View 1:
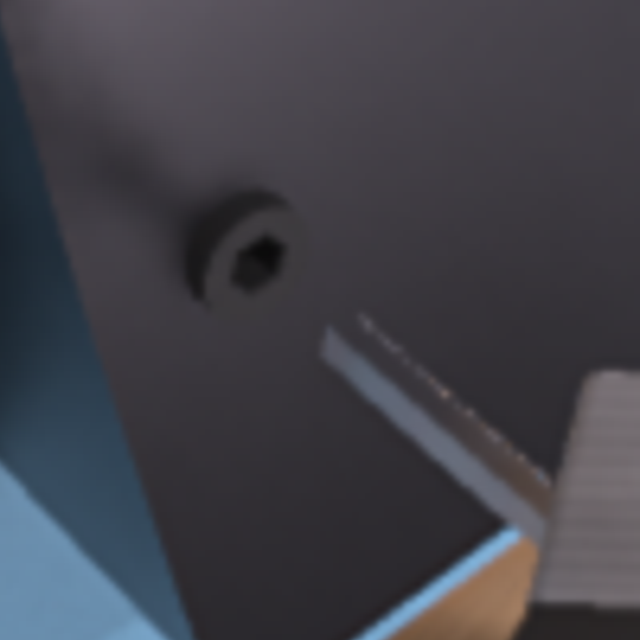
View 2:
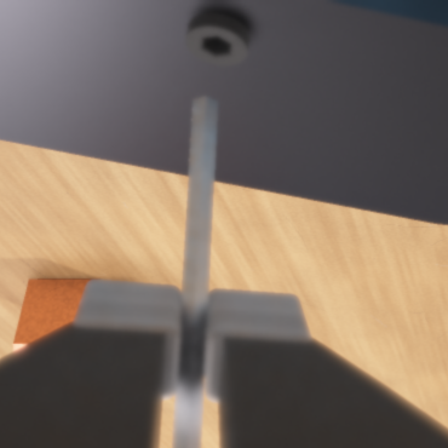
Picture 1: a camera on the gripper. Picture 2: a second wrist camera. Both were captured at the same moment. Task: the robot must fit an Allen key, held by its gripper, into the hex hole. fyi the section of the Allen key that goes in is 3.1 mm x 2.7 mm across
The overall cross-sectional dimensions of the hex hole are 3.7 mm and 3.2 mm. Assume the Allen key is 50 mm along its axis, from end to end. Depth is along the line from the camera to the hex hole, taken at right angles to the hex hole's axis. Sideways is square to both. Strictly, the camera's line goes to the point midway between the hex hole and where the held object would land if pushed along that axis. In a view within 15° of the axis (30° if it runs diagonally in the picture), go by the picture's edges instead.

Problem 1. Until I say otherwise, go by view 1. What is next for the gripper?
Swing the Allen key's rear end 8 degrees away from the viewer, pivoting on its tip. Then push it straight in.
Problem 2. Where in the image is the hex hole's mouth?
[258, 266]
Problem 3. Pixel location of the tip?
[343, 337]
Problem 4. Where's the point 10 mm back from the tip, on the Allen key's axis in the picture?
[450, 432]
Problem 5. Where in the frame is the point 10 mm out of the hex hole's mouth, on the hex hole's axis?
[370, 364]
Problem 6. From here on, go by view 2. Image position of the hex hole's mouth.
[216, 46]
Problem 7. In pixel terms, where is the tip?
[205, 103]
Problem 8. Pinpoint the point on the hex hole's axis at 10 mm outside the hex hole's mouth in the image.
[201, 121]
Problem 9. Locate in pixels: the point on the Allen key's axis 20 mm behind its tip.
[196, 261]
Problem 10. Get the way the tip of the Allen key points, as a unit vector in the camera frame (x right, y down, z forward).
[-0.01, -0.92, 0.39]
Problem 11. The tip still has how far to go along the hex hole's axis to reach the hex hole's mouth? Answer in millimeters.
7.5 mm
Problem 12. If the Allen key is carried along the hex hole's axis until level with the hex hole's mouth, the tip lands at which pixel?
[216, 47]
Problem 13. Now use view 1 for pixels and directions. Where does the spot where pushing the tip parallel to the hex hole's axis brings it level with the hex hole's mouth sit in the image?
[260, 264]
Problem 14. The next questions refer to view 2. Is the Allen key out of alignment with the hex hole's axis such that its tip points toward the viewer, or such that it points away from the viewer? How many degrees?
away, 4 degrees
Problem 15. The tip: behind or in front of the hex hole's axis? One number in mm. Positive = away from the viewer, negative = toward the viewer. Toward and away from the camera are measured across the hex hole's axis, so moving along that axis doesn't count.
+0.1
